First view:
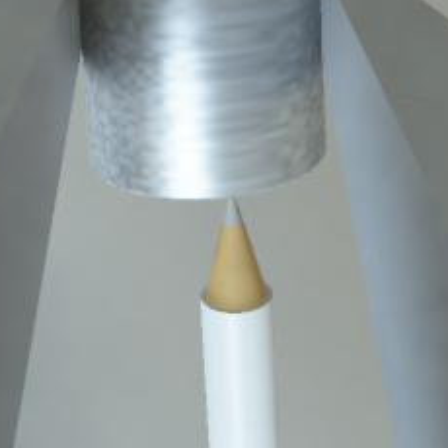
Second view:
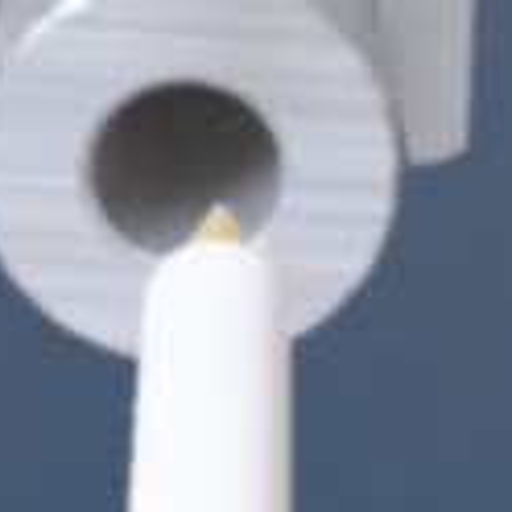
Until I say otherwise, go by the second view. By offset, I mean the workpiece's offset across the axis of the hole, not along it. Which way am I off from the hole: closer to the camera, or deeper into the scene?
Closer to the camera.
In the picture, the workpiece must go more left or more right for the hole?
More left
